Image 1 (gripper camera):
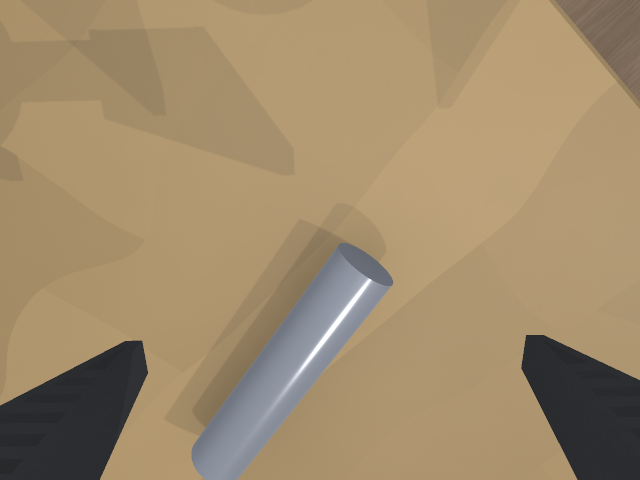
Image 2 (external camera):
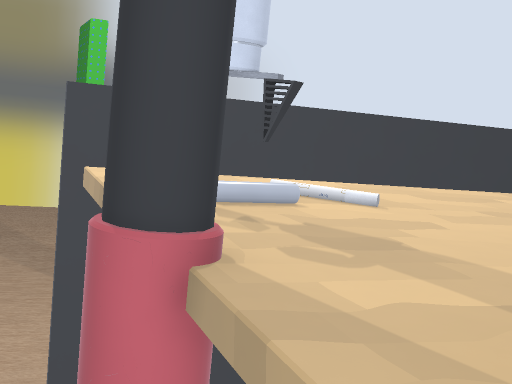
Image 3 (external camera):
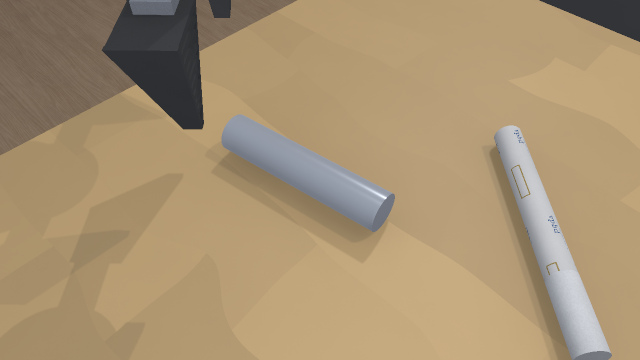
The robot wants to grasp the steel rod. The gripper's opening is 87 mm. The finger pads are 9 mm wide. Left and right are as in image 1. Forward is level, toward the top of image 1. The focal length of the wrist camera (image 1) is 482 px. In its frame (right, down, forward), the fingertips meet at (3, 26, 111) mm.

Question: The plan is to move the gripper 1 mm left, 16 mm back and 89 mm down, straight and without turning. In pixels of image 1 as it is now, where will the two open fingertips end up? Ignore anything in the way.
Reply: (222, 264) and (432, 260)

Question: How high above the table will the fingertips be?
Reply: -19 mm

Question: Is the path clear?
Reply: No

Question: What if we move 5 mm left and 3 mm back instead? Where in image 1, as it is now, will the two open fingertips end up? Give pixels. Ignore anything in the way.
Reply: (126, 369) and (500, 364)
